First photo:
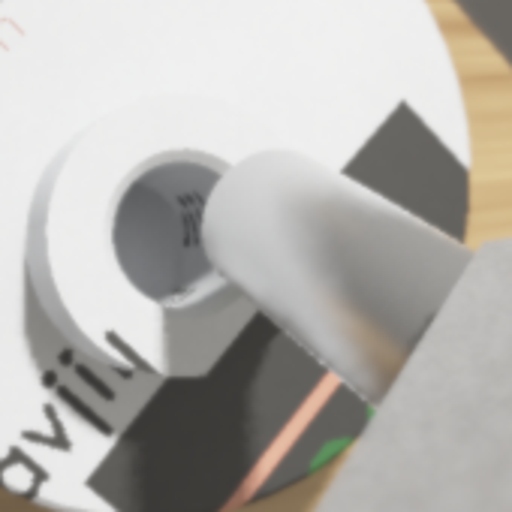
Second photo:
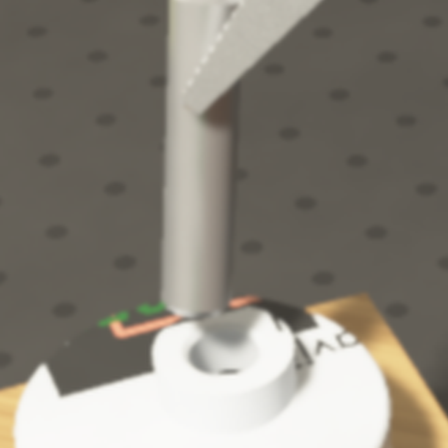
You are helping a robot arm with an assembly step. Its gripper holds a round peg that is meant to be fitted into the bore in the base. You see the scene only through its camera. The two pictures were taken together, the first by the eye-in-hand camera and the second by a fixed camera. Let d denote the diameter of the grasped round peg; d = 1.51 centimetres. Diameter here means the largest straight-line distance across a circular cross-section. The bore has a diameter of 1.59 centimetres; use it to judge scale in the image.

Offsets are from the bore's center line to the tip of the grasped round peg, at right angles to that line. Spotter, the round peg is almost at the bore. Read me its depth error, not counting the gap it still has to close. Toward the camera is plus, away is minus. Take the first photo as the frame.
-5 mm

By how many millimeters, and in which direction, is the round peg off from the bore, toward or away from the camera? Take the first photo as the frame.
5 mm away from the camera

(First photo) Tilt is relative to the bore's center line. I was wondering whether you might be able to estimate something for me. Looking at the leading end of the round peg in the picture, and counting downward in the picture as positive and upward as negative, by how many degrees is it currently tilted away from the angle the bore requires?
-20°

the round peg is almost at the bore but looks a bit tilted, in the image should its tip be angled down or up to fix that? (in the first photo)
its tip should be angled down.

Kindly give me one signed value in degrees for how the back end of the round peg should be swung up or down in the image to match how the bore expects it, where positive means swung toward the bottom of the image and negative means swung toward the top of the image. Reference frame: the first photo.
-20°
